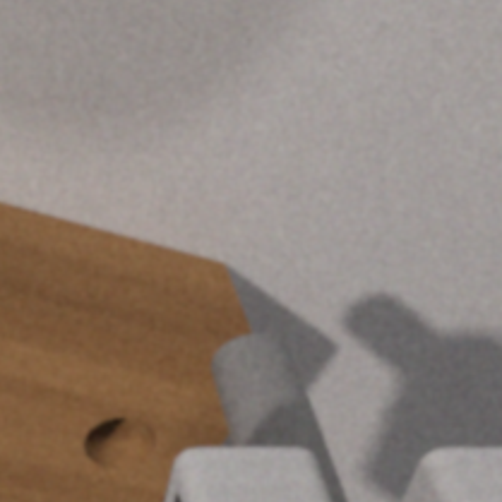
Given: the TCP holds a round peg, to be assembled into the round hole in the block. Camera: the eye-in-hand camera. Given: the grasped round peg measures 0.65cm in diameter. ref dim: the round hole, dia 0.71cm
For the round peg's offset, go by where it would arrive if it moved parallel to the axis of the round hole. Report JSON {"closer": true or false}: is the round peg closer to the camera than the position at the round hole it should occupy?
{"closer": true}

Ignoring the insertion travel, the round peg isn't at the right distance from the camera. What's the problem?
It's too close to the camera.

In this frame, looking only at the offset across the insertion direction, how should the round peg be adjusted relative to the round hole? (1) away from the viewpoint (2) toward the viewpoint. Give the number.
1

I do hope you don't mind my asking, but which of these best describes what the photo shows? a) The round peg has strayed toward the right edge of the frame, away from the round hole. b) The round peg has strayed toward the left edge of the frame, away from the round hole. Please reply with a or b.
a

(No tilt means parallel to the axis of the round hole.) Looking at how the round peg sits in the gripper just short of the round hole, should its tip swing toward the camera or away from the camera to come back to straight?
Its tip should swing 4.1° away from the camera.
